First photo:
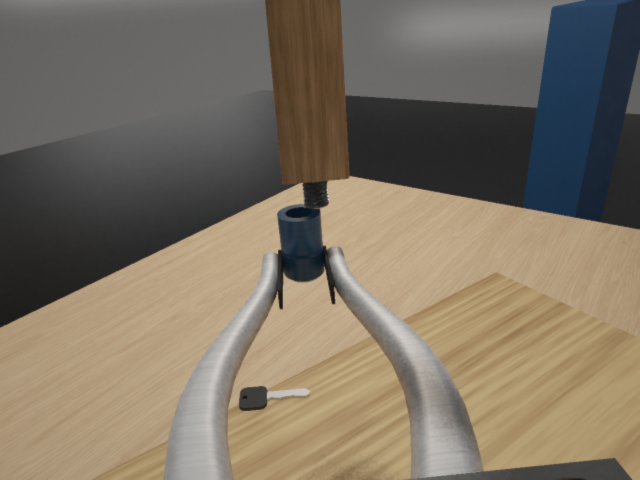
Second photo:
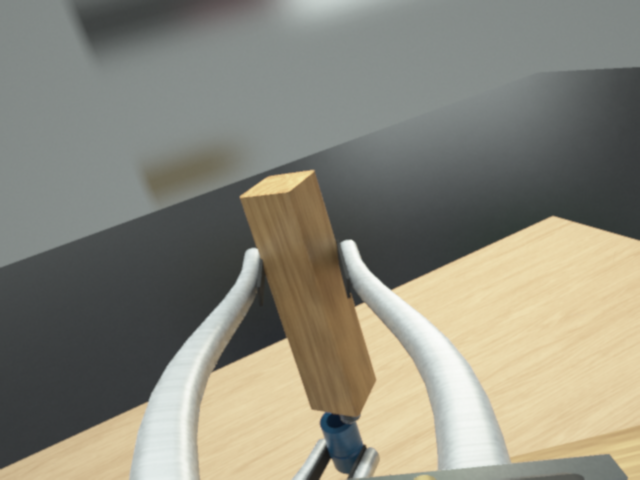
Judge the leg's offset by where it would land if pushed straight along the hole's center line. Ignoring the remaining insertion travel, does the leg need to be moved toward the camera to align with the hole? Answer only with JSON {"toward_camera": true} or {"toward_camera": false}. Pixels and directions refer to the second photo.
{"toward_camera": false}
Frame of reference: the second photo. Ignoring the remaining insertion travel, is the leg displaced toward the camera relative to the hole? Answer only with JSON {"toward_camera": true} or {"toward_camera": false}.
{"toward_camera": true}
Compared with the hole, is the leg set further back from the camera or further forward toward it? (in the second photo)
Further forward
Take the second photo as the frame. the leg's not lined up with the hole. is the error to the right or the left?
to the right
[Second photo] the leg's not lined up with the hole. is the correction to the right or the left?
to the left
